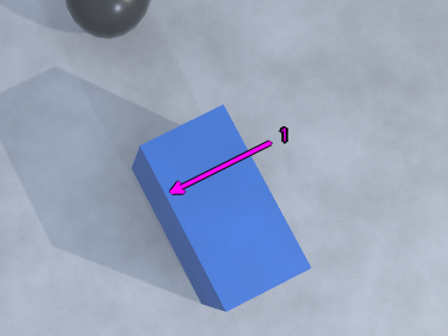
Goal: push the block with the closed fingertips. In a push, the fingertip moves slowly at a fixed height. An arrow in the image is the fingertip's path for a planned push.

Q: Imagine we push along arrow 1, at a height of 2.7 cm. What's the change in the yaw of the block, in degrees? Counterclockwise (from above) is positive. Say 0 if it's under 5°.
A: 36
